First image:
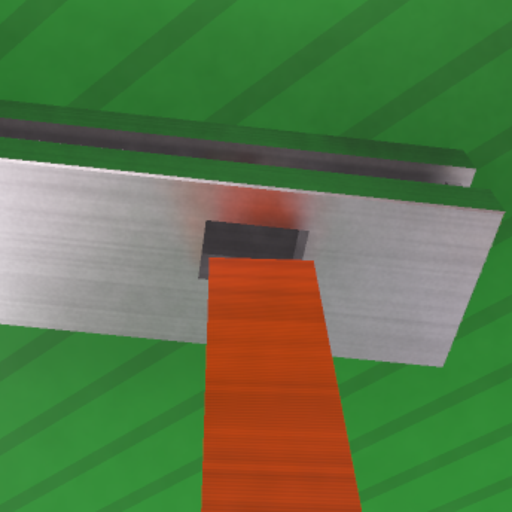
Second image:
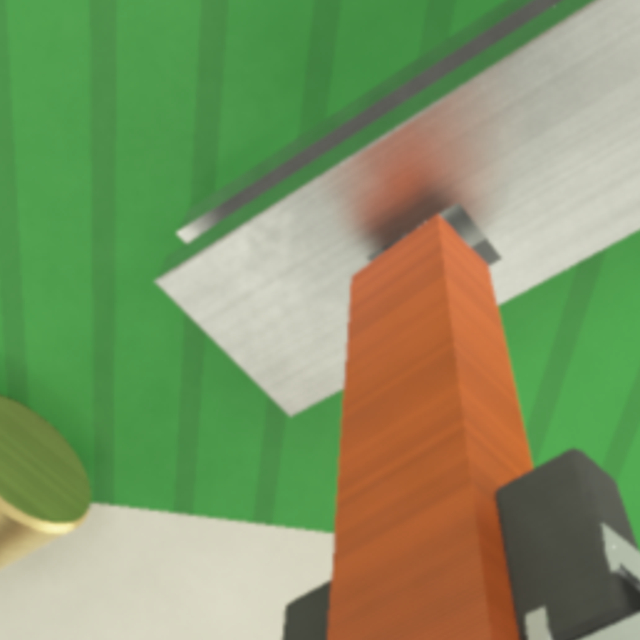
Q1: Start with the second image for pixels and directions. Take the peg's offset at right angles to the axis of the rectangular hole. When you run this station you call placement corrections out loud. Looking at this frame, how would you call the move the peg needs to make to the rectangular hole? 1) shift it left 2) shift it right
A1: 2

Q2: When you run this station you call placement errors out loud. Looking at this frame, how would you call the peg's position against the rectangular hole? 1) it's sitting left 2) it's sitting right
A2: 1

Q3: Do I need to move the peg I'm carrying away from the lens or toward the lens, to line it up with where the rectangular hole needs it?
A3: I need to move it away from the lens.

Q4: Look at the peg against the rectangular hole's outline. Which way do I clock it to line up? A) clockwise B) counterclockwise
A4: A

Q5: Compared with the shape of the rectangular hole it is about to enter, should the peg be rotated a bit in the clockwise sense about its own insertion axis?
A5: Yes

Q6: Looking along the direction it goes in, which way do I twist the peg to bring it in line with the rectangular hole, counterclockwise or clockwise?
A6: Twist it 5° clockwise.
